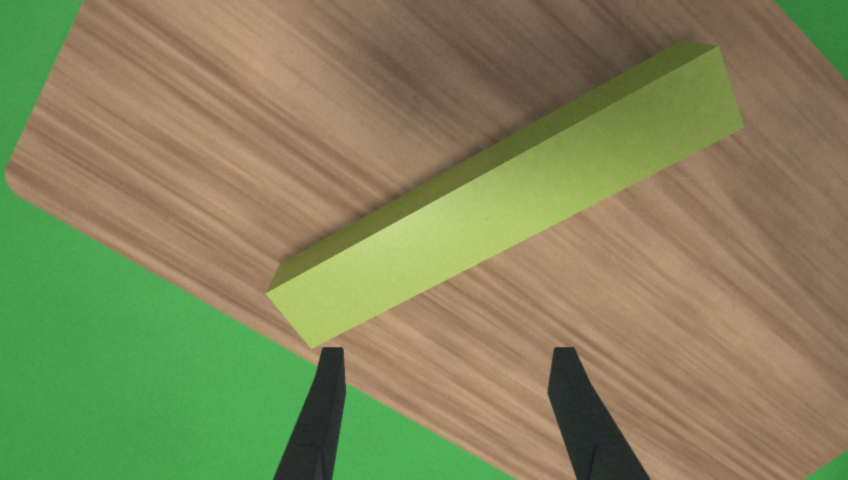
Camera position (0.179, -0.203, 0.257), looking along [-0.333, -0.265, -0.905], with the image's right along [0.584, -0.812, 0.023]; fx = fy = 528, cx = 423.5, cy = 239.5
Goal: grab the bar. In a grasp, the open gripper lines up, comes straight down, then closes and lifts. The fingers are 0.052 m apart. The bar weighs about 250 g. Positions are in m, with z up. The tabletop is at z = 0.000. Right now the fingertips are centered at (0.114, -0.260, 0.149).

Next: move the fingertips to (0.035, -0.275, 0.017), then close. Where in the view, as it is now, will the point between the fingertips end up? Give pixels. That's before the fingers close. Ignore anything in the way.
(366, 319)

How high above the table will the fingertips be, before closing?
0.017 m

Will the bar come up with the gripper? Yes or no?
No

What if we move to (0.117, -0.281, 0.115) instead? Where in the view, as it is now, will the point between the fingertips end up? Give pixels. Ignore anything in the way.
(498, 322)

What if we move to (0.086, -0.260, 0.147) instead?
(387, 431)

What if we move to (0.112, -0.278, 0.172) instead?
(513, 473)
